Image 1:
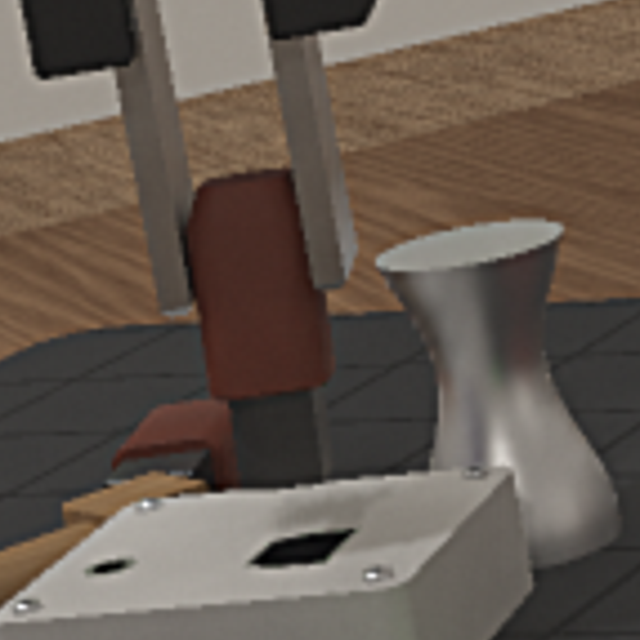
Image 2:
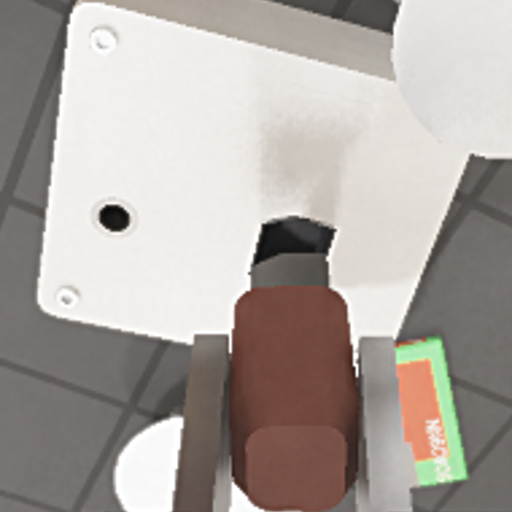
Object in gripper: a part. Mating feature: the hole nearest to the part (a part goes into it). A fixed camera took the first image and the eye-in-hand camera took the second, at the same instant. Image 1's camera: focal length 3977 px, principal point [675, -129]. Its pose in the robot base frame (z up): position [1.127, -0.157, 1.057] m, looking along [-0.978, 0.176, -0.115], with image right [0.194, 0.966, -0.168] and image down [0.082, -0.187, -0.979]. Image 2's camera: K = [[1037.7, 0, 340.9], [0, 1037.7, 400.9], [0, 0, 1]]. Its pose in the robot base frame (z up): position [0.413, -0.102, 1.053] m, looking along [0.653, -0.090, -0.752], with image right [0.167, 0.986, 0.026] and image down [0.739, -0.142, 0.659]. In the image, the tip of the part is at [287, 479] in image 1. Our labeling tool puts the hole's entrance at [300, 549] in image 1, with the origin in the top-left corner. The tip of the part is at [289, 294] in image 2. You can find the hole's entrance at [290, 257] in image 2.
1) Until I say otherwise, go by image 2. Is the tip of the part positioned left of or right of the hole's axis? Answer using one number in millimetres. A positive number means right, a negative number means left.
0

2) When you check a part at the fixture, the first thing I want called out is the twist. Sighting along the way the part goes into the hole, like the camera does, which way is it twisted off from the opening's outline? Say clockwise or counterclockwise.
counterclockwise

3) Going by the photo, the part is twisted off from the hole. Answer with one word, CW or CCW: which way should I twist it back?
CW

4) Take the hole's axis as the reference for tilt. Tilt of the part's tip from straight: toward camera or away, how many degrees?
Away, 5°

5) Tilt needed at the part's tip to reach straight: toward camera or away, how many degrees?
Toward, 5°

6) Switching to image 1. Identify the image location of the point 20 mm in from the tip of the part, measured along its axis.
[269, 354]

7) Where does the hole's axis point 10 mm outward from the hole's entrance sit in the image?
[289, 488]

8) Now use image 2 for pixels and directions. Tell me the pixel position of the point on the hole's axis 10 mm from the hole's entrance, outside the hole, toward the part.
[289, 288]

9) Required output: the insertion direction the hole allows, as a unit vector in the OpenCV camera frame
[-0.03, -0.66, 0.75]

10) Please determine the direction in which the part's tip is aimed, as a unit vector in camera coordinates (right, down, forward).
[-0.06, -0.60, 0.80]

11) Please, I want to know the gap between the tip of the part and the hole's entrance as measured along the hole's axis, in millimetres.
11

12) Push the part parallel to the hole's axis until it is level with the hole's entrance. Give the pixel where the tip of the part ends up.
[289, 258]

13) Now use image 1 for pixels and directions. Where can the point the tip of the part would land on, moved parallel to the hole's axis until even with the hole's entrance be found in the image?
[300, 549]

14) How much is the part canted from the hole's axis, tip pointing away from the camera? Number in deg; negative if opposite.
-4

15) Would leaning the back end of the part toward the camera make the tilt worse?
No
